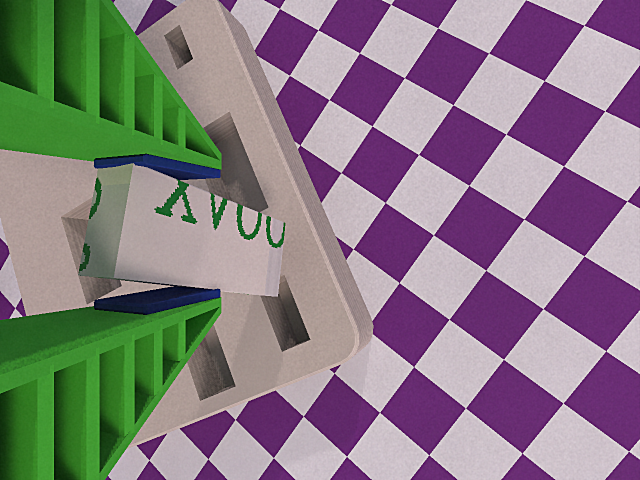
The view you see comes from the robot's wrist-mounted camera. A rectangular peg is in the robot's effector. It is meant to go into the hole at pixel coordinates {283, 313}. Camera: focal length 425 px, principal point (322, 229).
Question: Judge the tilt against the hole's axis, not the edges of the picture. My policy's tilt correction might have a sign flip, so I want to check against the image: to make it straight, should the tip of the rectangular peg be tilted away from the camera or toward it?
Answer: The tip should be tilted away from the camera.
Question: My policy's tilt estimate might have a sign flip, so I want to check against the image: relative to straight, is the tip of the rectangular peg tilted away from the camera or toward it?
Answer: The tip is tilted toward the camera.
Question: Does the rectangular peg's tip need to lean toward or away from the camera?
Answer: It needs to lean away from the camera.
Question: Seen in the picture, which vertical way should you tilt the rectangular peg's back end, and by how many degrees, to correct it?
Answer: Down, 9.0°
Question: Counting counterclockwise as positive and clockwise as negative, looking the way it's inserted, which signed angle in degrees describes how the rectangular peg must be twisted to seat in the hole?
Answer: 26.2°
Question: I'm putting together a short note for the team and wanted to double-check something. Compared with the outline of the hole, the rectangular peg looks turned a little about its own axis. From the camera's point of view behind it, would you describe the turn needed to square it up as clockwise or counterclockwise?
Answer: Counterclockwise
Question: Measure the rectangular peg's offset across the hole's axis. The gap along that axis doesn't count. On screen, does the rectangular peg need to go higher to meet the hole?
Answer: No
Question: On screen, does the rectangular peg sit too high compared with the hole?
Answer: Yes
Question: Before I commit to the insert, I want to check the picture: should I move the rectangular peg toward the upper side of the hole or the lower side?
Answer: Move it toward the lower side in the picture.
